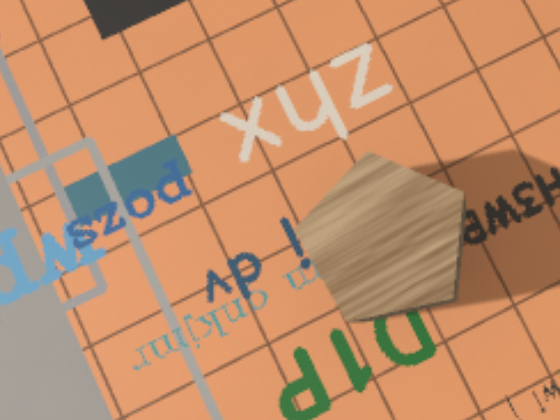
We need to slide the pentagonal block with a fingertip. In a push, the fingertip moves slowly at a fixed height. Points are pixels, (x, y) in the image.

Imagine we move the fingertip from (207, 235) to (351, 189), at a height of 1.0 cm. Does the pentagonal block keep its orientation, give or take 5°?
No
